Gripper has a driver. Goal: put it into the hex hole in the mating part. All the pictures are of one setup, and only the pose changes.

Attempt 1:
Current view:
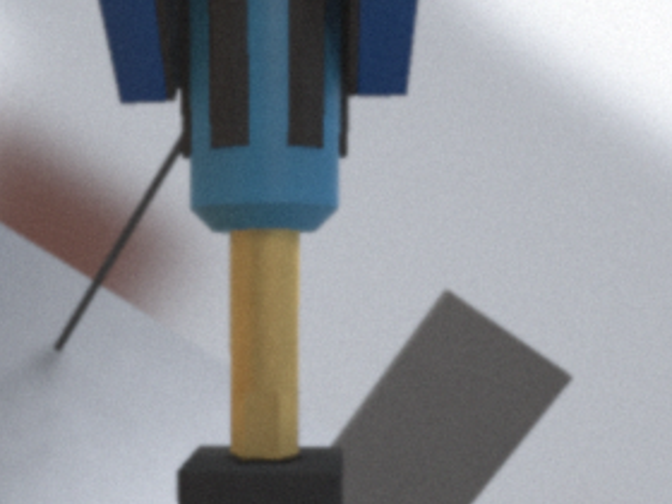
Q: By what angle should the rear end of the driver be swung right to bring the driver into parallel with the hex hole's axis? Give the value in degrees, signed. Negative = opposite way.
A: 0.0

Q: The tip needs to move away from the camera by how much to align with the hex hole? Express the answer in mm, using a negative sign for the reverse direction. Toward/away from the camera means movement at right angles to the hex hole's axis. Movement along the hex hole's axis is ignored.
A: 0.0

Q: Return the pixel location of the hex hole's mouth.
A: (264, 457)

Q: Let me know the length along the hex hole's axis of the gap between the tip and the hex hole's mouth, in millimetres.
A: 0.2 mm

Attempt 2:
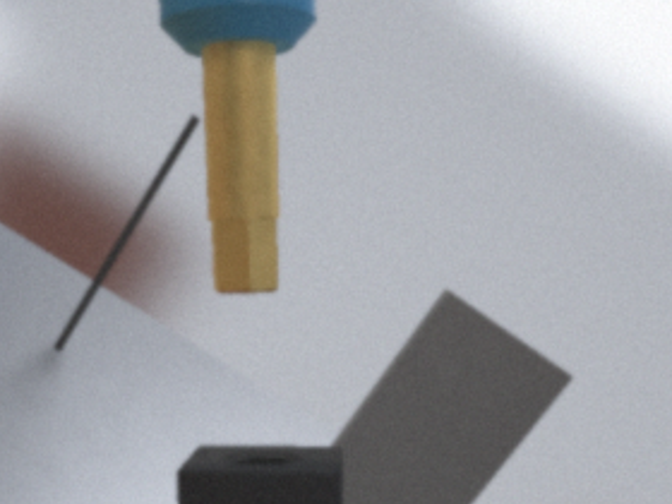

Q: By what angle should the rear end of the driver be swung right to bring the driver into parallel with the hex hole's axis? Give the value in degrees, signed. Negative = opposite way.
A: 1.4

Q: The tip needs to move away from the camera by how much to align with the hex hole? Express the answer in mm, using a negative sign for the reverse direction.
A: 0.6

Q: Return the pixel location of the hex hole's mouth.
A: (264, 457)

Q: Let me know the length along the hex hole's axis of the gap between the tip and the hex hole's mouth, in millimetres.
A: 23.8 mm

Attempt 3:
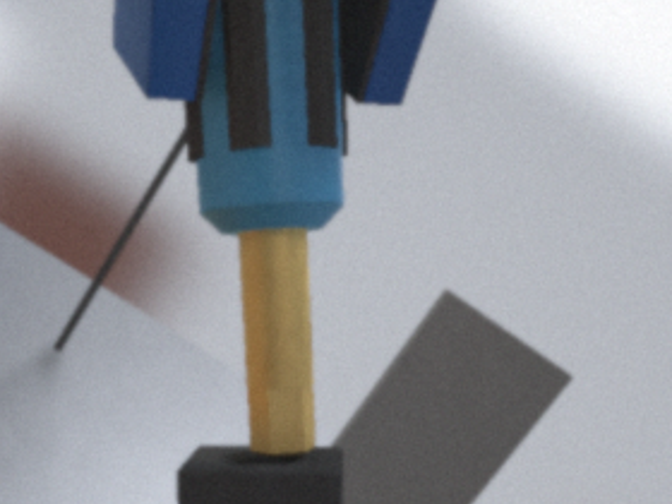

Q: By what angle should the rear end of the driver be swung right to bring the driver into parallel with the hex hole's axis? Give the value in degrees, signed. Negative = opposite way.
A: 3.0

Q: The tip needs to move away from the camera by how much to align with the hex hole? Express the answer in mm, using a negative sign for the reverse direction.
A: -2.7

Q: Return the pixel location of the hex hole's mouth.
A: (264, 457)

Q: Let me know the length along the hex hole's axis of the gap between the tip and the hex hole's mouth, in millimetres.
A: 0.4 mm

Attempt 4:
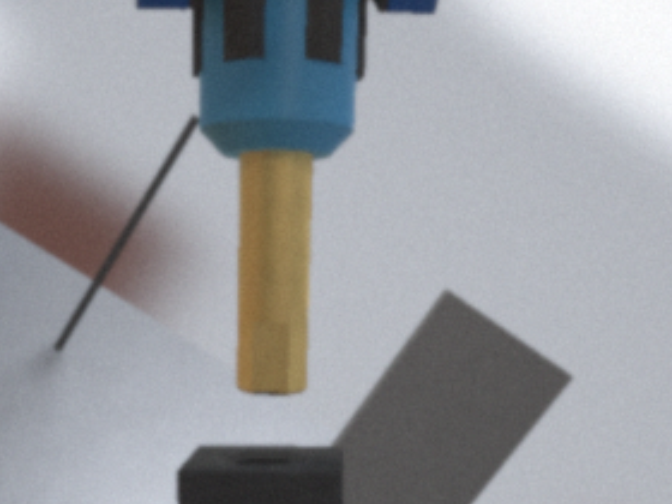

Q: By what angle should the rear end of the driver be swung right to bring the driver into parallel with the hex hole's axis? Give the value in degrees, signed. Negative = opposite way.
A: -1.1

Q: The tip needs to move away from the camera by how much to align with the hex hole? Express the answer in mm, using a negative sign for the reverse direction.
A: 2.9

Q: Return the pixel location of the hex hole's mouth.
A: (264, 457)

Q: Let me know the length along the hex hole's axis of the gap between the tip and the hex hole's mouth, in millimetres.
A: 9.9 mm

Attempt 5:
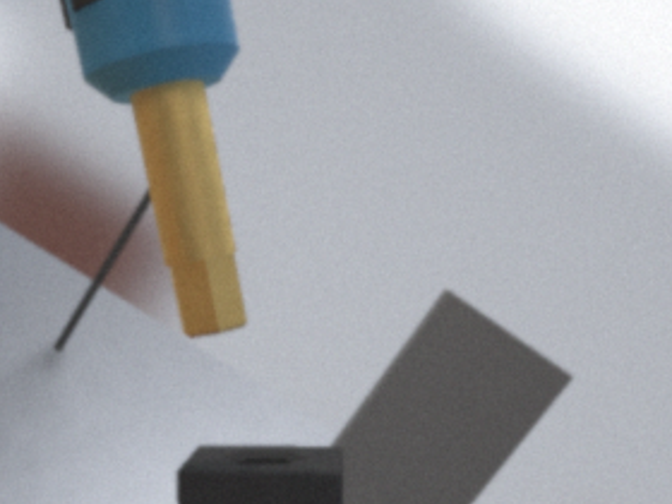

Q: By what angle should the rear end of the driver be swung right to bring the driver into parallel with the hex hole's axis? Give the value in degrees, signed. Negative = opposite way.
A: 10.8

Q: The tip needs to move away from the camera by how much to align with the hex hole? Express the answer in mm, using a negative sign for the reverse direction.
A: 3.5

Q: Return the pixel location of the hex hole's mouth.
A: (264, 457)

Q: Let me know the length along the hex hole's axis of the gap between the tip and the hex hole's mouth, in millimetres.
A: 18.5 mm

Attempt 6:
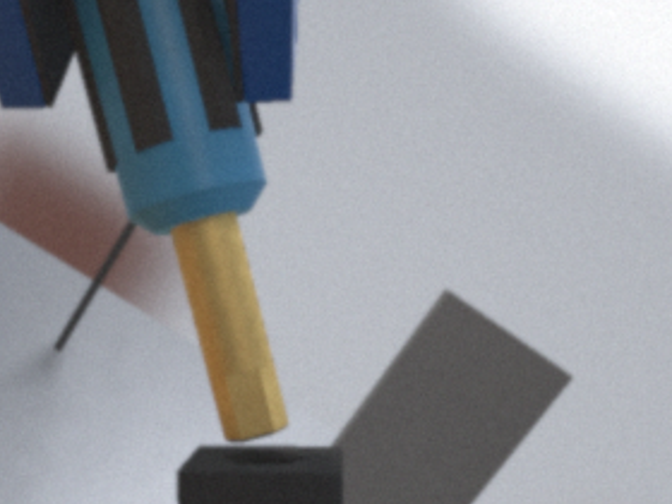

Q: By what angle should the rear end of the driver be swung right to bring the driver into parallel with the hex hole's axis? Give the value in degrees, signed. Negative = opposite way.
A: 14.2

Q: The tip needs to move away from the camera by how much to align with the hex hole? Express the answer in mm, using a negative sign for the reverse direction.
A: -3.1

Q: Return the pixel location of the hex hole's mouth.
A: (264, 457)

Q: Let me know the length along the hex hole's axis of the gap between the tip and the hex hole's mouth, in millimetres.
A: 2.7 mm
